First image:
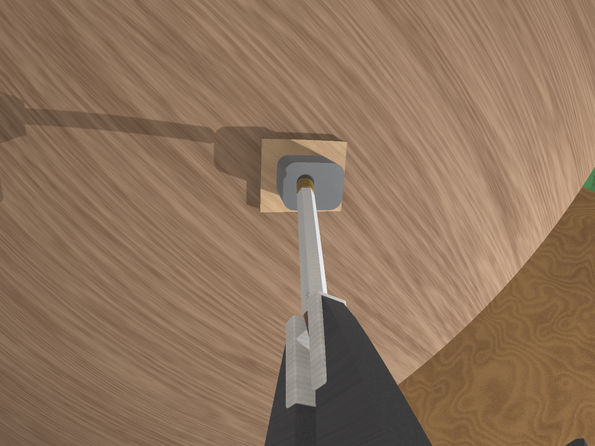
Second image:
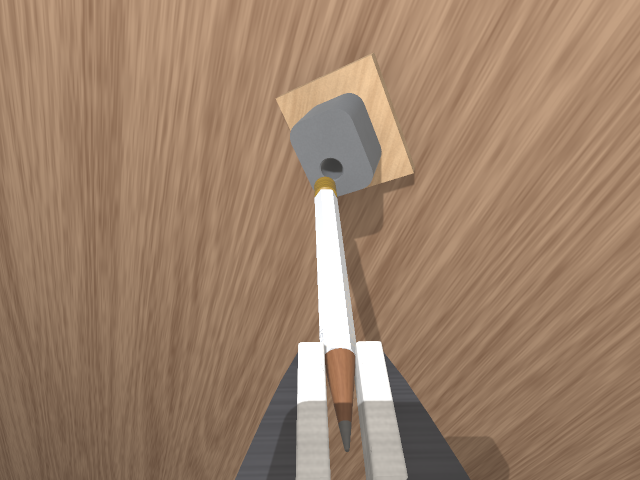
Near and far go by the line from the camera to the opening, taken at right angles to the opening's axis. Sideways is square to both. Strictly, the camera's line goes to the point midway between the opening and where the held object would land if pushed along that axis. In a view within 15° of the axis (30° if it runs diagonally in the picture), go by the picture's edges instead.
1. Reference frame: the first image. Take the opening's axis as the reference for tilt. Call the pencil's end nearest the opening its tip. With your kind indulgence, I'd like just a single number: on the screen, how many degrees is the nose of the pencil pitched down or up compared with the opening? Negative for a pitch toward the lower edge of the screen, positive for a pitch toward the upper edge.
+13.4°
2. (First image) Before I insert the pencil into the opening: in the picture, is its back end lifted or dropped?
Dropped
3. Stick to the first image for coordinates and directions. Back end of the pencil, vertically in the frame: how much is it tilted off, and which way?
13.4°, down
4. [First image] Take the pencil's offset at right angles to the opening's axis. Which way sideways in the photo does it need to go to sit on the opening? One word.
right
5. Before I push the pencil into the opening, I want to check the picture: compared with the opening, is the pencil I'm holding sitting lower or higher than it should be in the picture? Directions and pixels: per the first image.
higher
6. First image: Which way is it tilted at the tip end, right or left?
right
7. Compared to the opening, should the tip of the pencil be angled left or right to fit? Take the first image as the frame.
Left.
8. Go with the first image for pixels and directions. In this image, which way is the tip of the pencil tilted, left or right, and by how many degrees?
Right, 9.8 degrees
